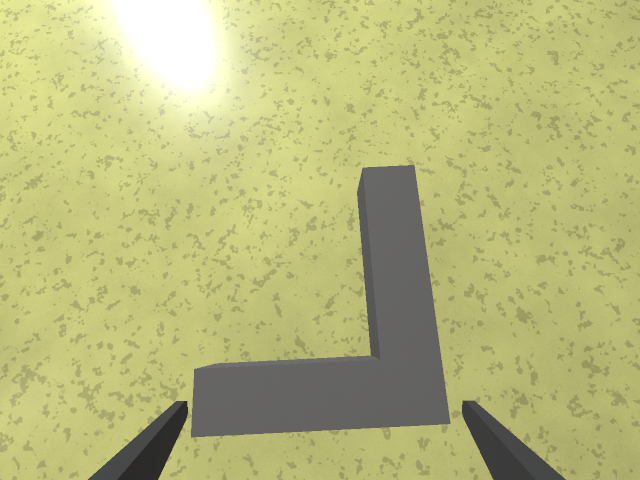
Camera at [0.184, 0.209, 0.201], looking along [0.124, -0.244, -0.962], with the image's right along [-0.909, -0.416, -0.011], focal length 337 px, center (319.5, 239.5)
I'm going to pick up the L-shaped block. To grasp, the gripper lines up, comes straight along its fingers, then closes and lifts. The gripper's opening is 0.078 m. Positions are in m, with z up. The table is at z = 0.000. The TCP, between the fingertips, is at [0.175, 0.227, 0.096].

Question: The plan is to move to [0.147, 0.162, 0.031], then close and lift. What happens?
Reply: It's held firmly, and lifts cleanly.
